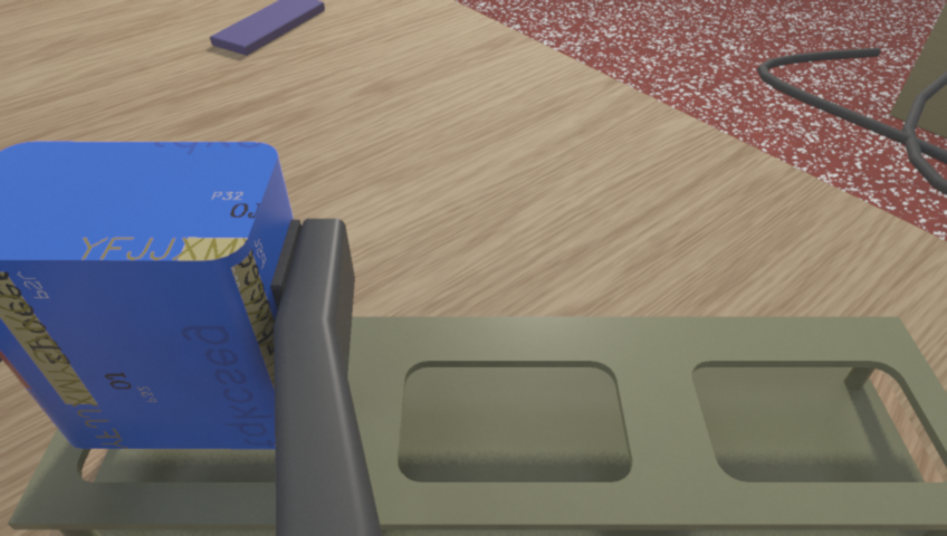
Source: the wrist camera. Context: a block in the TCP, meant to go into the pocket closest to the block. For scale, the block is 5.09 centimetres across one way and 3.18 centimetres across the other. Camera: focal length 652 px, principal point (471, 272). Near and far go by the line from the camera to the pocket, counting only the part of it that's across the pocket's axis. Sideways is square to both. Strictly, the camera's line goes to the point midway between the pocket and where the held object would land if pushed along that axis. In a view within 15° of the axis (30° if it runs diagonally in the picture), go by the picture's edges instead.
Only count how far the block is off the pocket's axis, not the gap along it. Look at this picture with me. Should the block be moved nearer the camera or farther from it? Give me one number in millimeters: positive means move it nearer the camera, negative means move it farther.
+1.9 mm
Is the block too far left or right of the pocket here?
right
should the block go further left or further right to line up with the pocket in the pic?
further left
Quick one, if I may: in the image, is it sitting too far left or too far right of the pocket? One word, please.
right
